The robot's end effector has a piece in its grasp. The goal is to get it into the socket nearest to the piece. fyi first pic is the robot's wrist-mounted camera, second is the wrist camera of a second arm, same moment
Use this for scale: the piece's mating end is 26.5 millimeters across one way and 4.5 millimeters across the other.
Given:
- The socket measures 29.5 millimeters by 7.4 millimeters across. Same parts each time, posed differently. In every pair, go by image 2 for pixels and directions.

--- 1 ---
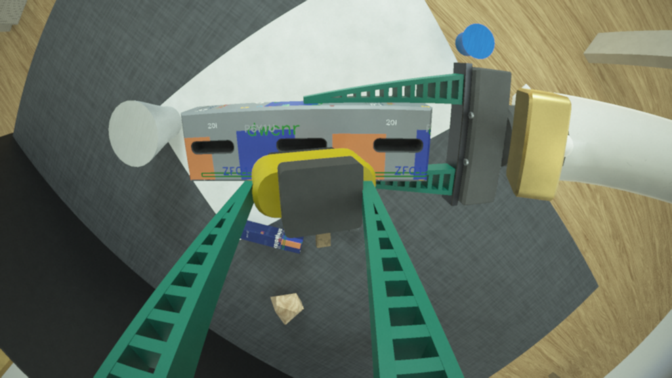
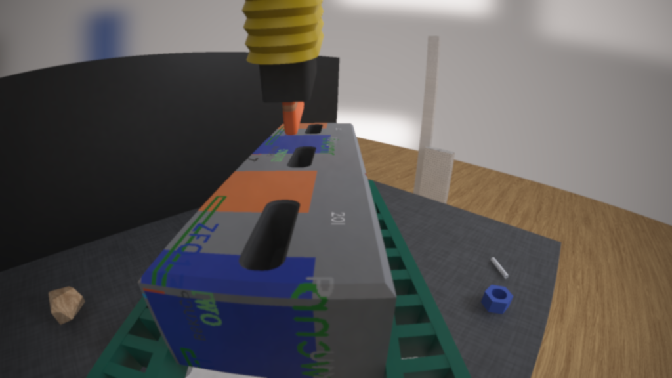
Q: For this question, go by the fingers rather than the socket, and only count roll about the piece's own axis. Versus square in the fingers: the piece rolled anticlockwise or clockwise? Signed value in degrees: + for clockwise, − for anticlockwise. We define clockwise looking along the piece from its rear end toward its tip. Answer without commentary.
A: -0.1

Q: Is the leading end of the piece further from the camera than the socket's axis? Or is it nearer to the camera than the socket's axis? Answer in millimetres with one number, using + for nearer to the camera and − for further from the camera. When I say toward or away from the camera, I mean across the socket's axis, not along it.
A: -0.7

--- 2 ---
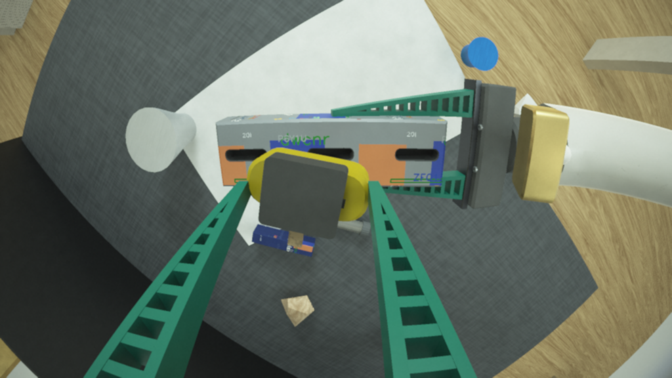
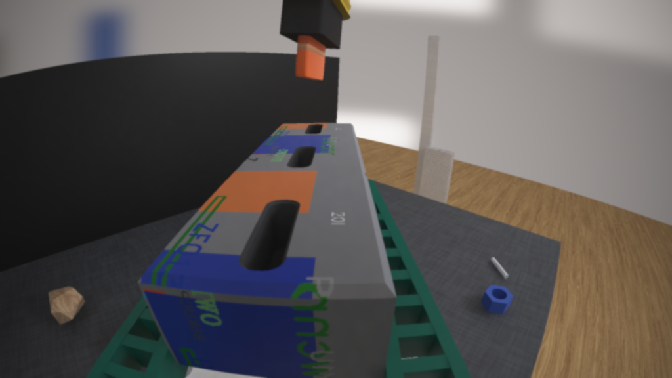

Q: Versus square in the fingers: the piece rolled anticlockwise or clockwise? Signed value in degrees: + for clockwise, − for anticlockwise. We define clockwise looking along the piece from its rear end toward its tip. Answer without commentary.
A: 10.7

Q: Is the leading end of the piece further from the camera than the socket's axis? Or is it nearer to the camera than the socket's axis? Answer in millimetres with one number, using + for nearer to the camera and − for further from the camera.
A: -3.2

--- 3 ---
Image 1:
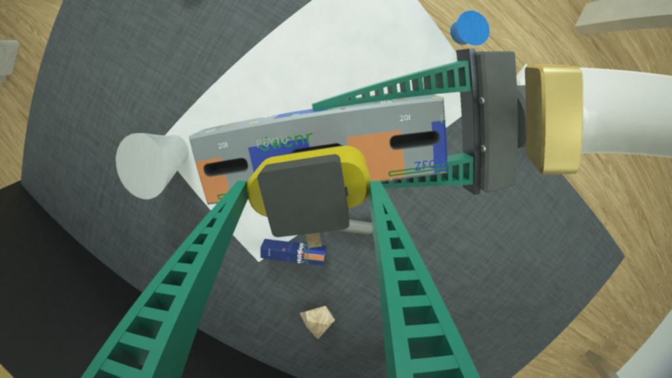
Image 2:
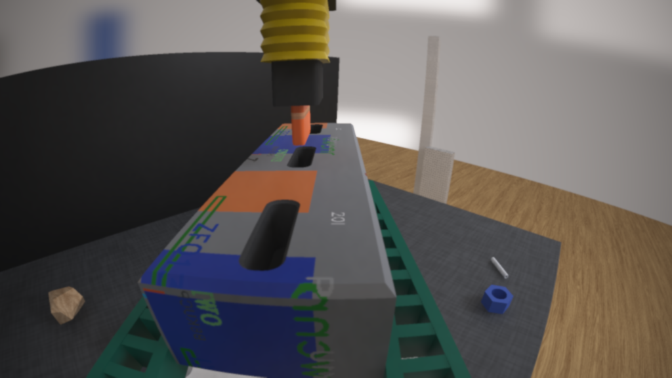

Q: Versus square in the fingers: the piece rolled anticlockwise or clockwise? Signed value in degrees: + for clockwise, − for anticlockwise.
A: -8.3

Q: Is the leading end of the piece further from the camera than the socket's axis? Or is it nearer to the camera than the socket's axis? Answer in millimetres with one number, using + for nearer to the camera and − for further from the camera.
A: -0.3

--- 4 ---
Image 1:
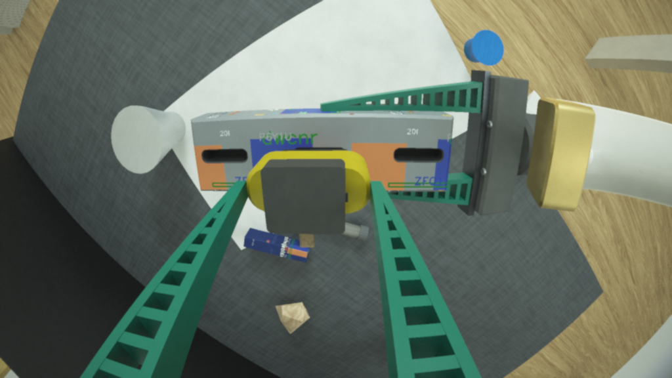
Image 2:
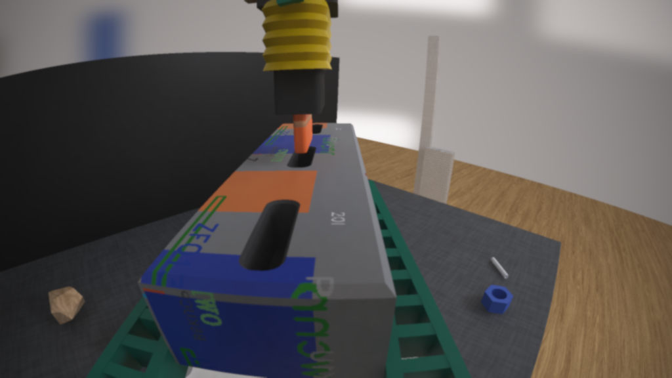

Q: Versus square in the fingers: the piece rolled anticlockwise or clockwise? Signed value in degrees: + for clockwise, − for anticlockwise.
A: 0.0

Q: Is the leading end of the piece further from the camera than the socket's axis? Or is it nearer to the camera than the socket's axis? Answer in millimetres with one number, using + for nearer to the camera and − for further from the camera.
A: -0.9
